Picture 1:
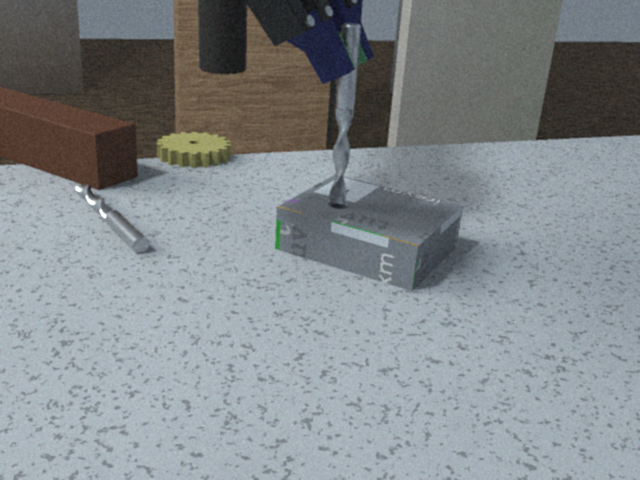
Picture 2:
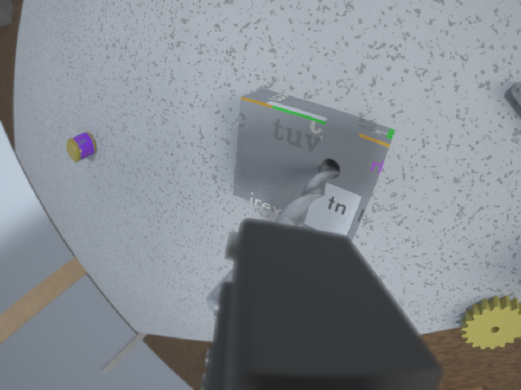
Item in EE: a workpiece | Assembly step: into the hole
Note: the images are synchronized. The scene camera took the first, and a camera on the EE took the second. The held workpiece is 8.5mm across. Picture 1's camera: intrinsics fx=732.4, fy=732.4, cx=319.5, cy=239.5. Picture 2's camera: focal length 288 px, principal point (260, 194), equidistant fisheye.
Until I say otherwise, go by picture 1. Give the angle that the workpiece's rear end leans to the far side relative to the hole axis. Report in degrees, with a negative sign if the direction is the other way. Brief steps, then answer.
Leading end at (337, 201)
50 mm back along its center line: (345, 101)
If it were straight, that would be at (345, 101)
The difference has a component of 0.0 px to the near side
At about 0.52 px/mm, that's 0.0 / 0.52 = 0.0 mm
Its rear end leans asin(0.0 / 50) = 0° that way
Answer: 0
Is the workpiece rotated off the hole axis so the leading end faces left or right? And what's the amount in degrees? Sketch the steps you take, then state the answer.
Leading end at (337, 201)
50 mm back along its center line: (345, 101)
If it were straight, that would be at (345, 101)
The difference has a component of 0.0 px left
At about 2.16 px/mm, that's 0.0 / 2.16 = 0.0 mm
Its rear end leans asin(0.0 / 50) = 0° that way
Answer: 0°
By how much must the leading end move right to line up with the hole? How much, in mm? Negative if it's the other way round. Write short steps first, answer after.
Leading end at (337, 201), hole at (339, 204)
Gap along the axis ≈ 1.4 mm
Pushed straight in, it lands at (337, 204)
Its miss has a component of 2.2 px left
Scale that way ≈ 2.03 px/mm
Offset = 2.2 / 2.03 = 1.1 mm
Answer: 1.1
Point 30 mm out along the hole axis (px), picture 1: (344, 146)
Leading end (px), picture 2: (330, 170)
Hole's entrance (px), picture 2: (329, 168)
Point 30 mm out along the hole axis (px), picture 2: (304, 199)
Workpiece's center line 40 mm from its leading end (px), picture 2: (294, 215)
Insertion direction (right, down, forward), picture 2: [0.50, -0.47, 0.73]
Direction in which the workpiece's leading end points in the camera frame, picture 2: [0.50, -0.47, 0.73]
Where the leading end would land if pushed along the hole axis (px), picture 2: (331, 168)
